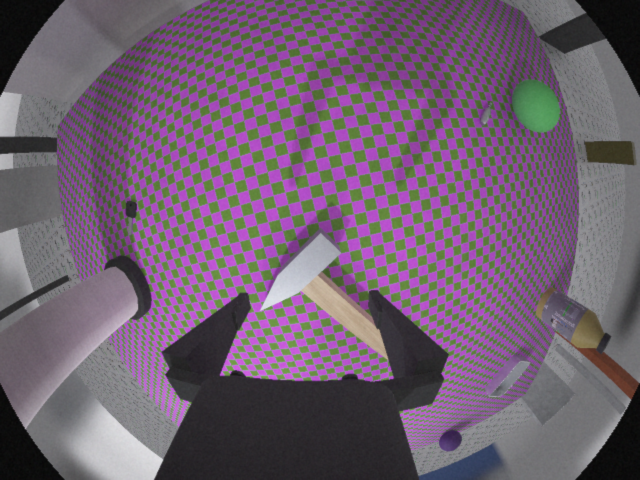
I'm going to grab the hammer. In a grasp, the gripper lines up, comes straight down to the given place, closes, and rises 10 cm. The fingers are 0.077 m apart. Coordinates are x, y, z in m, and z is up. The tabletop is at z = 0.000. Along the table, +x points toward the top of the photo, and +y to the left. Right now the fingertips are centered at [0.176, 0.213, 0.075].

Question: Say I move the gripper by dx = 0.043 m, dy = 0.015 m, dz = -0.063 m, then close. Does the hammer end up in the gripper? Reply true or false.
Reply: false

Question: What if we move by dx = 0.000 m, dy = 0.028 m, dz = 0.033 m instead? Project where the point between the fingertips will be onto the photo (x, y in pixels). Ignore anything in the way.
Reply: [251, 330]

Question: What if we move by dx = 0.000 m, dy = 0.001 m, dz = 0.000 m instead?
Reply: [306, 301]

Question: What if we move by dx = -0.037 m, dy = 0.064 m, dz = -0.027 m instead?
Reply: [237, 319]

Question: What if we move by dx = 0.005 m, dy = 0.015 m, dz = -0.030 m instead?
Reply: [289, 275]
